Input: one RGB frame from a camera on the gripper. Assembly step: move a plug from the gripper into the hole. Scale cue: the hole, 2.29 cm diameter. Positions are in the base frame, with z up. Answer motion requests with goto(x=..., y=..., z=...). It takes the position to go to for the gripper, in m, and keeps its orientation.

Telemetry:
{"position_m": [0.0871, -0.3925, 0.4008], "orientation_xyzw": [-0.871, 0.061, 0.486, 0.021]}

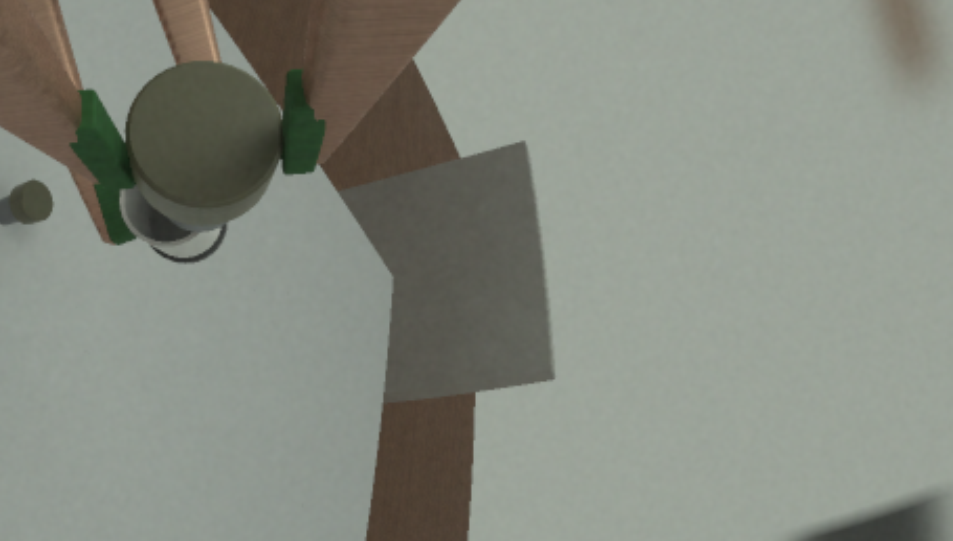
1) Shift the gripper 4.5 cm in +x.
goto(x=0.1321, y=-0.3925, z=0.4008)
